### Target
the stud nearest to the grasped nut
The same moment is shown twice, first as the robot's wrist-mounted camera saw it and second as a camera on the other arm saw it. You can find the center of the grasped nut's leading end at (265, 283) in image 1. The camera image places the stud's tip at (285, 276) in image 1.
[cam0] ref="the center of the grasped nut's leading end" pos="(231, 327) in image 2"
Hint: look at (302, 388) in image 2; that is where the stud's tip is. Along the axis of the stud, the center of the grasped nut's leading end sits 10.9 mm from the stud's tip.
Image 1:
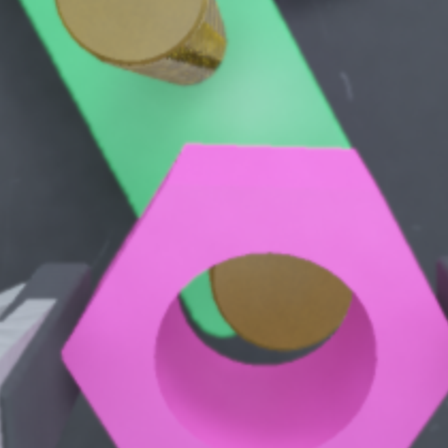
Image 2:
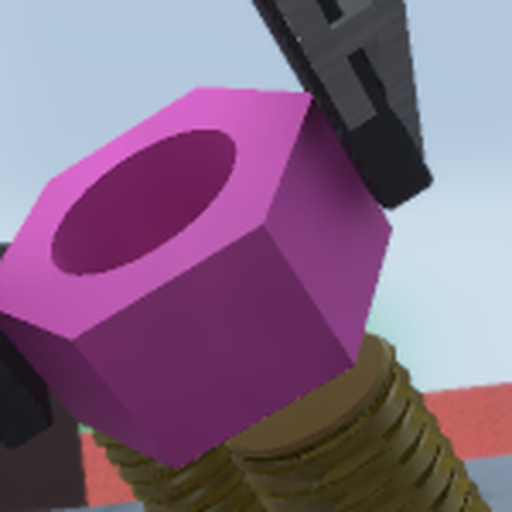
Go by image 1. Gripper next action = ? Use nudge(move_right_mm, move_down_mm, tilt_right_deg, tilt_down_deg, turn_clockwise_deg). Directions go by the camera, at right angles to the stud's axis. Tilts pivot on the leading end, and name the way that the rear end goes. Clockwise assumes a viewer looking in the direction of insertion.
nudge(3.4, 1.6, 1, -9, 0)
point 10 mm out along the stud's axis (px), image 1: (289, 293)
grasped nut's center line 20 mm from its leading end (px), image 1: (266, 356)
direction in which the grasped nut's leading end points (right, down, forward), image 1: [-0.03, -0.17, 0.99]
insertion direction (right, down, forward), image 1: [-0.05, -0.01, 1.00]
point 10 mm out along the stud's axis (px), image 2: (261, 323)
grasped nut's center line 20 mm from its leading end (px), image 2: (143, 202)
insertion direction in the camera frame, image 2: [0.52, 0.79, 0.33]
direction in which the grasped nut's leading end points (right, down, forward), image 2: [0.52, 0.71, 0.47]
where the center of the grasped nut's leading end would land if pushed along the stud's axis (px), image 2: (276, 396)
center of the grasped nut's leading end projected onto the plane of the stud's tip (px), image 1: (263, 266)
